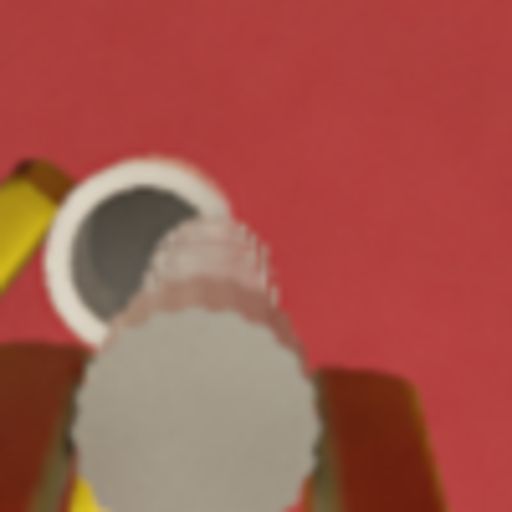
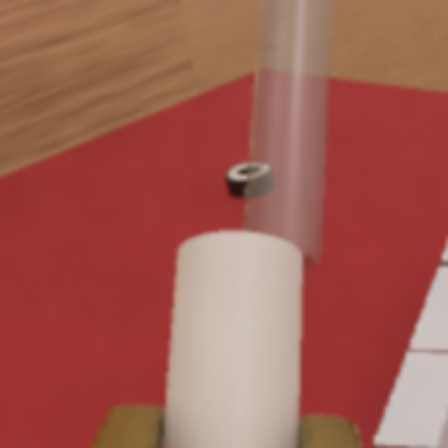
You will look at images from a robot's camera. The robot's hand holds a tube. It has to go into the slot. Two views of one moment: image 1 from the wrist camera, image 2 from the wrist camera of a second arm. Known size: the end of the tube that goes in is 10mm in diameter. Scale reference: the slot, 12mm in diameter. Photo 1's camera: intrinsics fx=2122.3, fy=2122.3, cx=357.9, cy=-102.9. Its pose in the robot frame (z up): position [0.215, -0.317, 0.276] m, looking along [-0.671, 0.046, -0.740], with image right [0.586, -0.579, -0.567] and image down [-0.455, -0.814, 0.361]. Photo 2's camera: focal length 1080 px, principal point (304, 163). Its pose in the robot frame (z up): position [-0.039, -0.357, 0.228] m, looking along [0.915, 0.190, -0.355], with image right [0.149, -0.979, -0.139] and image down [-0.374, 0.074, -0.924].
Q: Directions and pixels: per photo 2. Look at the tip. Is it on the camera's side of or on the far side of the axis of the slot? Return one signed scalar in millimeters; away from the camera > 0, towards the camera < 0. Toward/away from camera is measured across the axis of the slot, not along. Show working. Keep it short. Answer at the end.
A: Tip at (281, 262), slot at (240, 256)
Gap along the axis ≈ 0.3 mm
Pushed straight in, it lands at (280, 264)
Its miss has a component of 7.0 px away from the camera
Scale that way ≈ 2.97 px/mm
Offset = 7.0 / 2.97 = 2.4 mm
Final answer: 2.4
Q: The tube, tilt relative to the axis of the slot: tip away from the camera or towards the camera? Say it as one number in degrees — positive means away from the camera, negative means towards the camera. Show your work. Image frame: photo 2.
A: Tip at (281, 262)
30 mm back along its center line: (293, 57)
If it were straight, that would be at (287, 61)
The difference has a component of 5.3 px towards the camera
At about 3.89 px/mm, that's 5.3 / 3.89 = 1.4 mm
Its rear end leans asin(1.4 / 30) = 3° that way, so its tip points away from the camera
Final answer: 3
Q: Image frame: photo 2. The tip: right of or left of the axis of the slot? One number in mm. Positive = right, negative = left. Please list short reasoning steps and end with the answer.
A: Tip at (281, 262), slot at (240, 256)
Gap along the axis ≈ 0.3 mm
Pushed straight in, it lands at (280, 264)
Its miss has a component of 40.9 px right
Scale that way ≈ 8.01 px/mm
Offset = 40.9 / 8.01 = 5.1 mm
Final answer: 5.1
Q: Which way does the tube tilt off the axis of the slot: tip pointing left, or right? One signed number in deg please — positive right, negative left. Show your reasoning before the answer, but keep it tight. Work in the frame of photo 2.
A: Tip at (281, 262)
30 mm back along its center line: (293, 57)
If it were straight, that would be at (287, 61)
The difference has a component of 5.3 px right
At about 7.24 px/mm, that's 5.3 / 7.24 = 0.7 mm
Its rear end leans asin(0.7 / 30) = 1° that way, so its tip points left
Final answer: -1
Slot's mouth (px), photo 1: (143, 260)
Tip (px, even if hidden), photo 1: (211, 278)
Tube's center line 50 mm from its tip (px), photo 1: (200, 389)
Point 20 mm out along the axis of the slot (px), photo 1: (133, 278)
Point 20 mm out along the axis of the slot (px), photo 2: (247, 116)
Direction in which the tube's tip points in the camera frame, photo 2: [-0.05, 0.91, -0.41]
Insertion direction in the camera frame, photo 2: [-0.02, 0.89, -0.46]
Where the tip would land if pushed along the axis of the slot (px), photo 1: (211, 278)
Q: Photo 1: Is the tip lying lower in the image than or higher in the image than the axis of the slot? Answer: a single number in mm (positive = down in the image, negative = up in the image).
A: 1.4
